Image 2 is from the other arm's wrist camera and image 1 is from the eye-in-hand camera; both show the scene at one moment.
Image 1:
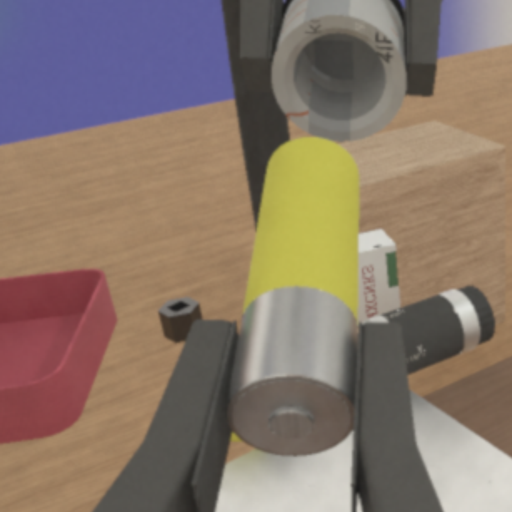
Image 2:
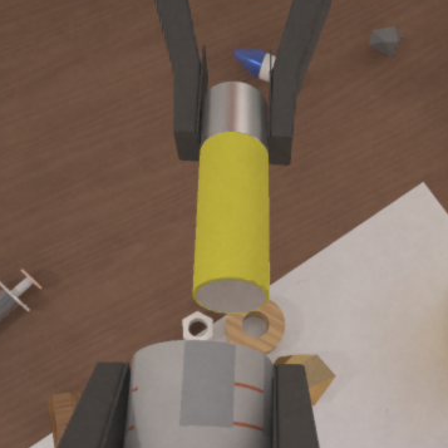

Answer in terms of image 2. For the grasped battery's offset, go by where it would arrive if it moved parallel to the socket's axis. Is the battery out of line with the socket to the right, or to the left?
right
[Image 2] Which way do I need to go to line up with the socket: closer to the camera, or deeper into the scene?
Closer to the camera.
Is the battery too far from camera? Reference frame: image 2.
Yes
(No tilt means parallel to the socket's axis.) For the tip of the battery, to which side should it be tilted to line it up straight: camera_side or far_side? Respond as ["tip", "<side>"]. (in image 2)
["tip", "far_side"]
